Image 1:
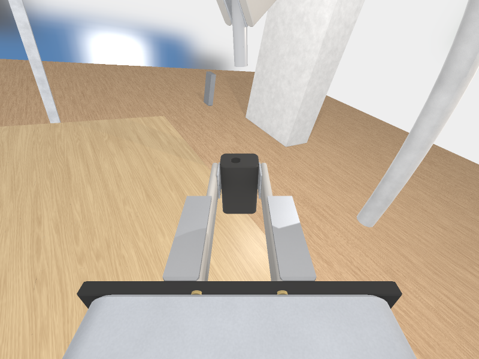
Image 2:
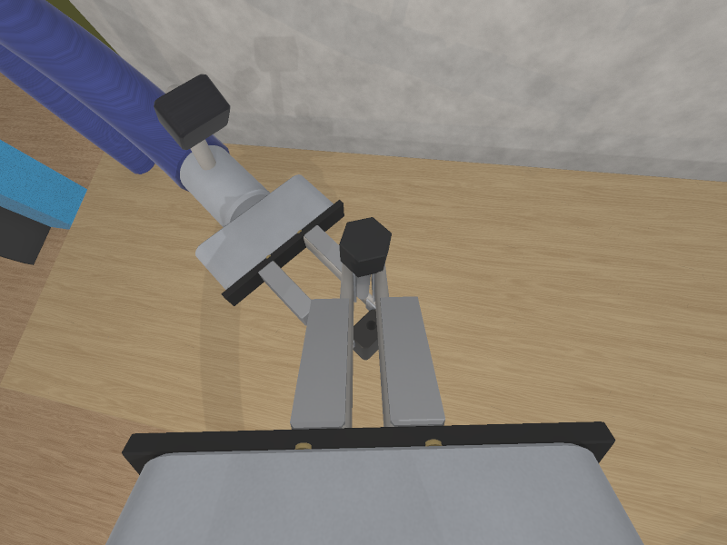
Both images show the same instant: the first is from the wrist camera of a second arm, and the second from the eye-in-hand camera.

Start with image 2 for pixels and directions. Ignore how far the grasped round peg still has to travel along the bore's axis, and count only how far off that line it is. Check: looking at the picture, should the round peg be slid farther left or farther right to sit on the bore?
Farther right
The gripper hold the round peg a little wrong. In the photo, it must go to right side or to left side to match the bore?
Right side
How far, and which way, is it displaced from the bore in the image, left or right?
6.1 mm left
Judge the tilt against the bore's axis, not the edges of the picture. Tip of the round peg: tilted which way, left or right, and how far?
2° to the left
